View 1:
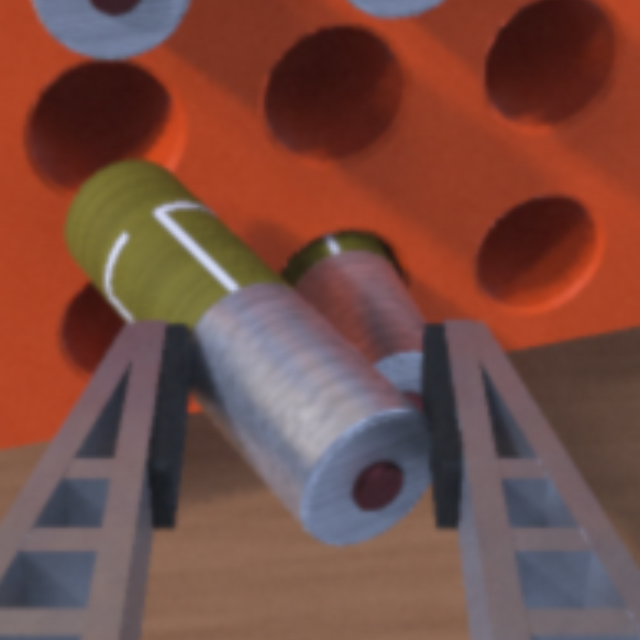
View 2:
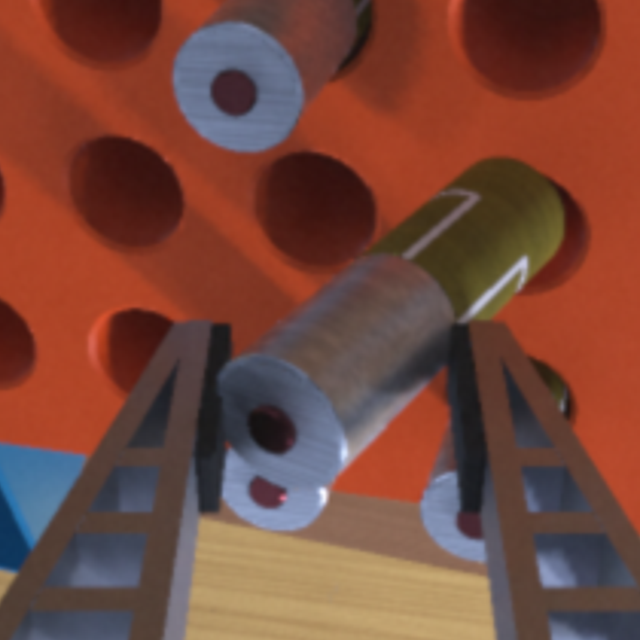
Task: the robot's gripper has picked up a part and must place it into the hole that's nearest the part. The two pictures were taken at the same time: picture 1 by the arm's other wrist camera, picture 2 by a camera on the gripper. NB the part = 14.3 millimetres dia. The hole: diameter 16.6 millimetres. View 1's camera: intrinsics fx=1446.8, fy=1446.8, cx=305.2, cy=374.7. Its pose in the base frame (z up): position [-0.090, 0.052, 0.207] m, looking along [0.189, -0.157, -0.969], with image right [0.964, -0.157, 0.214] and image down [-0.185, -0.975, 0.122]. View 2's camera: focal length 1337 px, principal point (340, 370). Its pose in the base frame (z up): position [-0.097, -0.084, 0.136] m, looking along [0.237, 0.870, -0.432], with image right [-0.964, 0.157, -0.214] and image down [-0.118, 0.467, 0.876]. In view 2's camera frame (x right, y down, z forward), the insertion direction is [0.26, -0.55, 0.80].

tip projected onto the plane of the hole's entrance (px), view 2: (519, 185)
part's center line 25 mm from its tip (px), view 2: (407, 305)
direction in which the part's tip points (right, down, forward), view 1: [-0.51, -0.53, 0.68]
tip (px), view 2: (509, 212)
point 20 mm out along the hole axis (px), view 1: (137, 223)
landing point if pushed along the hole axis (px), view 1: (113, 185)
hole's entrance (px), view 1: (106, 134)
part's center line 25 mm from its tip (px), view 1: (233, 333)
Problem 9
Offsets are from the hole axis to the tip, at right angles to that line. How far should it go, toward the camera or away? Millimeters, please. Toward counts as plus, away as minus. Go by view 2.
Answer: -6.2 mm
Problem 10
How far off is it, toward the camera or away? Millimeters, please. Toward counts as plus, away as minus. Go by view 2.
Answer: +6.2 mm
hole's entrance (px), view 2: (517, 232)
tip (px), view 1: (124, 217)
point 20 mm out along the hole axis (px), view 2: (489, 314)
